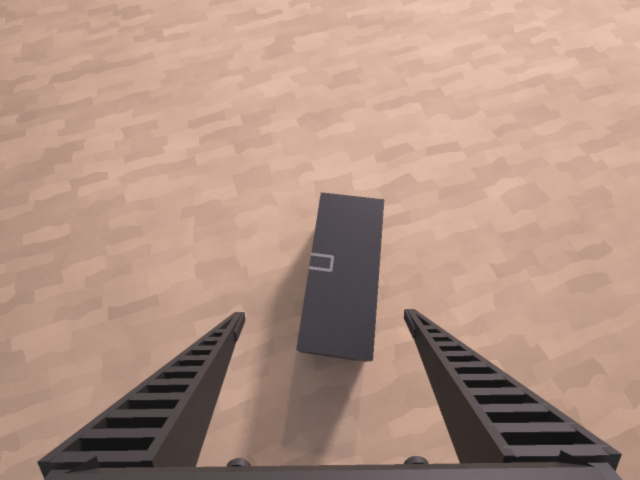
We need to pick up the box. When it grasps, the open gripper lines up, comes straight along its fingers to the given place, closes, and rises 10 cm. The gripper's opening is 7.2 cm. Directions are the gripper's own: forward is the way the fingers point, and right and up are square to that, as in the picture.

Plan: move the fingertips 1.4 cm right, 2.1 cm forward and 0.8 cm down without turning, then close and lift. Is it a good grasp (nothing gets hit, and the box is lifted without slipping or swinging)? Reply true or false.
false
